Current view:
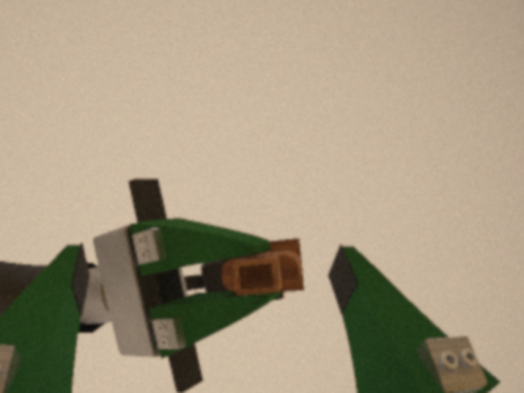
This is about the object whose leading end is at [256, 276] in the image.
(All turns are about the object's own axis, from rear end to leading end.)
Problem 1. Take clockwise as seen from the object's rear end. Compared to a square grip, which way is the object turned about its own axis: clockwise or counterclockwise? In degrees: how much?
Counterclockwise, 6°
